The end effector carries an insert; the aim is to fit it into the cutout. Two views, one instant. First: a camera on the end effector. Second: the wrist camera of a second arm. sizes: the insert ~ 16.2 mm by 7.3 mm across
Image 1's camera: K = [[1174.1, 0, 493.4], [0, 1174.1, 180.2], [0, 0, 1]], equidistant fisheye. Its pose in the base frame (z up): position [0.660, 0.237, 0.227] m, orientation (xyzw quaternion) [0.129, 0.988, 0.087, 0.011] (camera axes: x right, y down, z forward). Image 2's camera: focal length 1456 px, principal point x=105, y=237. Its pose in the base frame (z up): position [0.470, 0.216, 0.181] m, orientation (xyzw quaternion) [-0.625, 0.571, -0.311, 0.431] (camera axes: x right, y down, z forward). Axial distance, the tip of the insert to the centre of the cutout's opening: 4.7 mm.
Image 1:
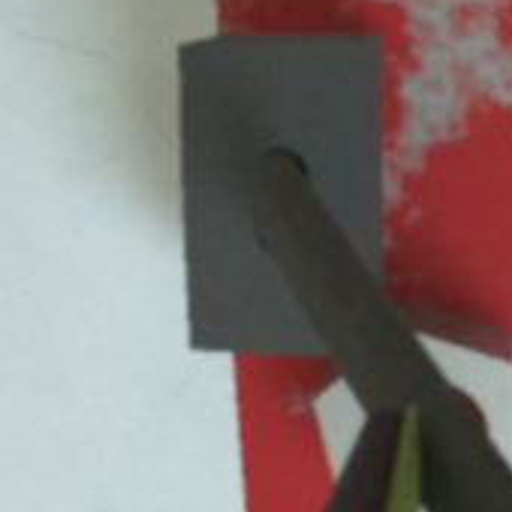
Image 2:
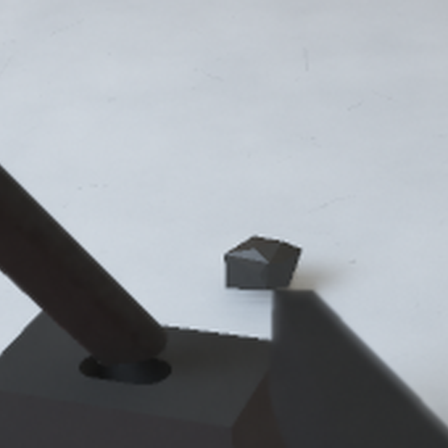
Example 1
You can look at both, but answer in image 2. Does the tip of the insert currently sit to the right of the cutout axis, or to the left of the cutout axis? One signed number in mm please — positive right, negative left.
2.0

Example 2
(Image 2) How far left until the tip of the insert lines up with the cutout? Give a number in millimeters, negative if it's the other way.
2.0

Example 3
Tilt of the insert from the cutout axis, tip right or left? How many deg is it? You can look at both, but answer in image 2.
right, 29°

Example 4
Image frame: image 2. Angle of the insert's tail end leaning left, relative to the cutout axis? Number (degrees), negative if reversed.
29

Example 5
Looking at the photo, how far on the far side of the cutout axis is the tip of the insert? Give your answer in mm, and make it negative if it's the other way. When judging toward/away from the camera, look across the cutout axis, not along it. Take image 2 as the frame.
-0.7

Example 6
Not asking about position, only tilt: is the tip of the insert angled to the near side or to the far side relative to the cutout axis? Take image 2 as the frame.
far side

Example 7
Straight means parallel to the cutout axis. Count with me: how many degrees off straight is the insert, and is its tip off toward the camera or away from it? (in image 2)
17 degrees, away from the camera.
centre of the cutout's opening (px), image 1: x=281, y=203
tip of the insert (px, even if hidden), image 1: x=274, y=196
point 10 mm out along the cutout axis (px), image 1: x=269, y=215
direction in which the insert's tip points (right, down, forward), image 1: [-0.45, -0.47, 0.76]
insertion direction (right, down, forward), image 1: [0.00, -0.17, 0.98]
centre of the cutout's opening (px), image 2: x=125, y=368
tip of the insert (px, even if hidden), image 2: x=133, y=347
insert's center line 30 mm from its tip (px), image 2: x=39, y=257
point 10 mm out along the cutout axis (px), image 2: x=119, y=322
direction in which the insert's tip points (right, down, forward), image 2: [0.56, 0.58, 0.59]
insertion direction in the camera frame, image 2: [0.10, 0.89, 0.43]
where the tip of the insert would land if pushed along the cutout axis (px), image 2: x=135, y=369
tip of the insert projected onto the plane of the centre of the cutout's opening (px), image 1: x=279, y=190
